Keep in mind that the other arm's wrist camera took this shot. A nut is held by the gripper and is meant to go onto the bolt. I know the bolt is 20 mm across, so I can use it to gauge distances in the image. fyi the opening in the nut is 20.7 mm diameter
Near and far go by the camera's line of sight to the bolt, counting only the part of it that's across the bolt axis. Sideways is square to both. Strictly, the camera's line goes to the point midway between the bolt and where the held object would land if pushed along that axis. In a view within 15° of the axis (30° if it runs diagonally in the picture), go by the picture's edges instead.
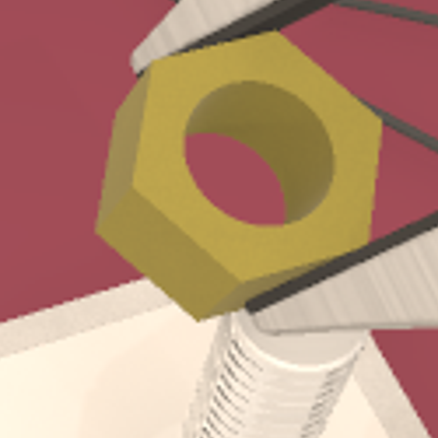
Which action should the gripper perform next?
Tilt the nut's tail end 13° left and 8° to the far side, pivoting on its leading end. Shift the nut 15.8 mm right and 9.1 mm to the near side. Then push it straight on.
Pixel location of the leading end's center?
[214, 200]
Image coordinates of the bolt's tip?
[300, 308]
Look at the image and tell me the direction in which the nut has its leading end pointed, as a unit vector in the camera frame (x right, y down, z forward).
[-0.15, 0.31, 0.94]
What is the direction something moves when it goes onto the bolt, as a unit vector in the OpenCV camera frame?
[0.01, 0.52, 0.86]
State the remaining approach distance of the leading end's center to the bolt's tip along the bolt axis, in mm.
5.2 mm
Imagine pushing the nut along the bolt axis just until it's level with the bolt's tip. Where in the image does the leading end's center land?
[208, 221]
